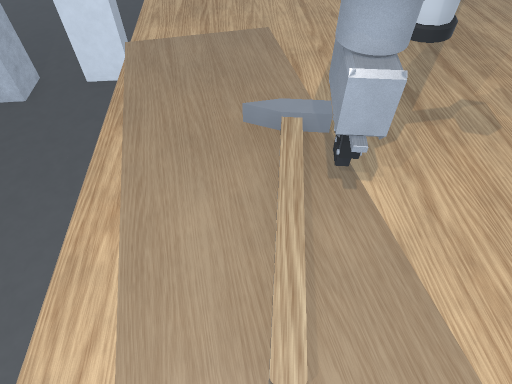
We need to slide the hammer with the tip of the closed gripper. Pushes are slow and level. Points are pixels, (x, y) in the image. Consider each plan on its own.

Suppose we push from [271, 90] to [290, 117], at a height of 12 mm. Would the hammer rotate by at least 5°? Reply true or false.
false

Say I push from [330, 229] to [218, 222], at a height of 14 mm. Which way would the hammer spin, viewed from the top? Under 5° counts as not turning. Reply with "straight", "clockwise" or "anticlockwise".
clockwise

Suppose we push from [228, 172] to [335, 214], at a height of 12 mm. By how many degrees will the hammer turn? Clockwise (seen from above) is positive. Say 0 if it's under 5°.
-25

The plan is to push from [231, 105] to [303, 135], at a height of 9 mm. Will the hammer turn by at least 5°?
Yes.

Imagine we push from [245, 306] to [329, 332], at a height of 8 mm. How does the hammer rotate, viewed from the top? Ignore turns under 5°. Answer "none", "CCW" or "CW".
CCW

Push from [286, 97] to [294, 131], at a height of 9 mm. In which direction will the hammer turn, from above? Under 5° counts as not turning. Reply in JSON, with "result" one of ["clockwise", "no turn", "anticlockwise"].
{"result": "no turn"}
